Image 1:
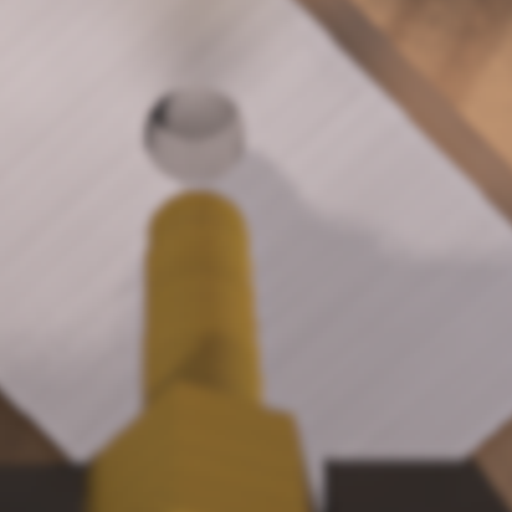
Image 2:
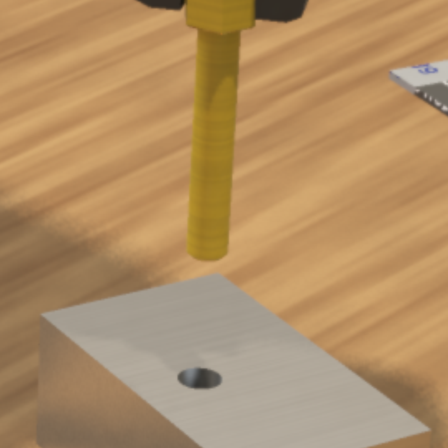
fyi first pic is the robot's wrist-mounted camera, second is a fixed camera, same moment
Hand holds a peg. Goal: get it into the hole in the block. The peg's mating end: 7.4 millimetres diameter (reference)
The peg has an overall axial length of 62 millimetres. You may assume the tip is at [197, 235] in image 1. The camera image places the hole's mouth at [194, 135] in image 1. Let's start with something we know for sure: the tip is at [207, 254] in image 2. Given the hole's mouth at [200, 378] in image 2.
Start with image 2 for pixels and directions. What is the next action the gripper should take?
It's lined up and straight, so slide it straight in.
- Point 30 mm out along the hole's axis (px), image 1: [195, 259]
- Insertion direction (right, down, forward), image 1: [0.01, -0.27, 0.96]
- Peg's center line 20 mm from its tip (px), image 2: [212, 149]
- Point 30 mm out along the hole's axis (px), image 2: [209, 227]
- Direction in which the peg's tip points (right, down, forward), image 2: [-0.03, 0.87, 0.50]
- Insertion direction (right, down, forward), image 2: [-0.03, 0.87, 0.50]
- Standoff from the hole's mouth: 24.8 mm
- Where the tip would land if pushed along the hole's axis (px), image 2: [199, 378]
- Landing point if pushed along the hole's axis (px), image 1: [196, 136]
